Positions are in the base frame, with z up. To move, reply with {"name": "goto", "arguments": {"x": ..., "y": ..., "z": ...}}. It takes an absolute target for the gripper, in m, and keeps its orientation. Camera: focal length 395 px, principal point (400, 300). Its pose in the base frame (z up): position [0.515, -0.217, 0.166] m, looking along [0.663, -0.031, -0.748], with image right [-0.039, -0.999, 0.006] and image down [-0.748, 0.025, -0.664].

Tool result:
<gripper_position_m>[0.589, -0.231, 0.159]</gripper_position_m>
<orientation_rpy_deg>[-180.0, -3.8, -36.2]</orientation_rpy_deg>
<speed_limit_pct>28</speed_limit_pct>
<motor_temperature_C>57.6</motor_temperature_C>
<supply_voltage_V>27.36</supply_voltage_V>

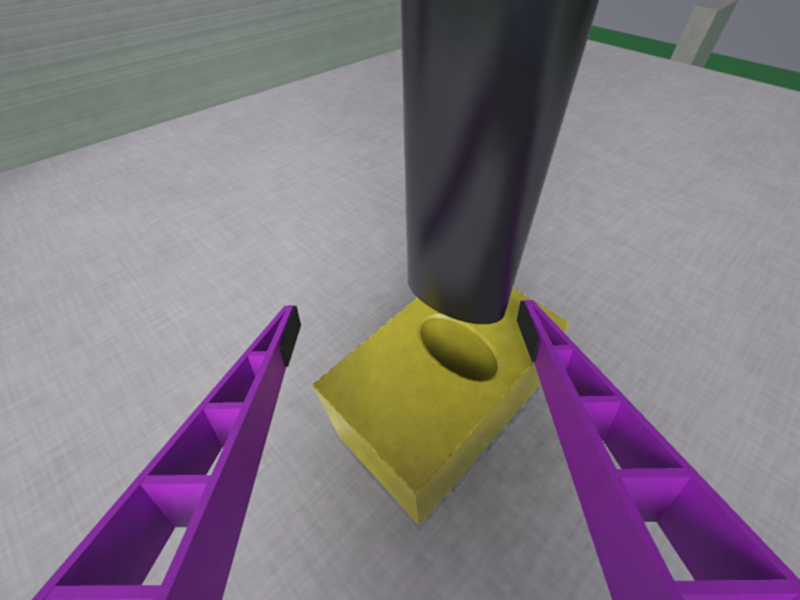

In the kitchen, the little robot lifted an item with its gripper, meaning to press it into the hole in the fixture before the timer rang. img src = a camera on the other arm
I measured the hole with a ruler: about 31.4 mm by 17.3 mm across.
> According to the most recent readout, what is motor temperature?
57.6 C
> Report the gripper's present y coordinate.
-0.231 m
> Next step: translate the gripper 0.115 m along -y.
{"name": "goto", "arguments": {"x": 0.589, "y": -0.346, "z": 0.159}}
